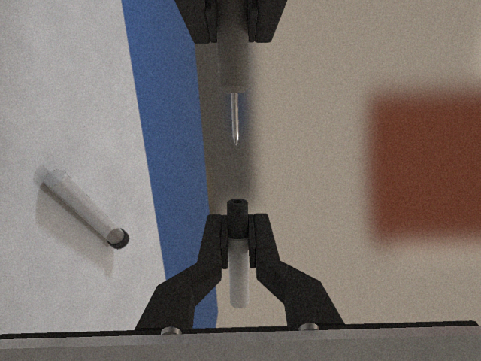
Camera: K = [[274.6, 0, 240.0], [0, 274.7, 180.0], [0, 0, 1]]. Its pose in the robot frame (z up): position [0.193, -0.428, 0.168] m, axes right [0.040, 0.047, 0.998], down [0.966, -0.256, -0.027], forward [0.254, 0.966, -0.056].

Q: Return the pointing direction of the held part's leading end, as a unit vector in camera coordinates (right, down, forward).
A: [0.03, 0.97, 0.26]

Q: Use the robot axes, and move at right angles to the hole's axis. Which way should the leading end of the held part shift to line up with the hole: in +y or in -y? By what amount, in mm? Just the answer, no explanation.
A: +y, 0.1 mm

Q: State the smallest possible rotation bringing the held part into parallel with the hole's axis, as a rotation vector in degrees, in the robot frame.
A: [0, 1, 0]

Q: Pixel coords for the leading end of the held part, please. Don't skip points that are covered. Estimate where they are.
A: (236, 145)

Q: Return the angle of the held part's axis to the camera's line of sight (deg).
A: 82°

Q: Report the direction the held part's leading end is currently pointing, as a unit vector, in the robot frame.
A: [1.00, 0.00, -0.01]

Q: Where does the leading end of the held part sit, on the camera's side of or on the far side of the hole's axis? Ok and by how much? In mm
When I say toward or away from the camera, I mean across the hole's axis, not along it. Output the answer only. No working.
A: camera's side, 0.1 mm

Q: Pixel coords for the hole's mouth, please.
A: (237, 201)

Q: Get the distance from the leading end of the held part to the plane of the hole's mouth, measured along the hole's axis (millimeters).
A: 23.0 mm

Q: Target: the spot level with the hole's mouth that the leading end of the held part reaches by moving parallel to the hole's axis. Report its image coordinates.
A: (237, 201)
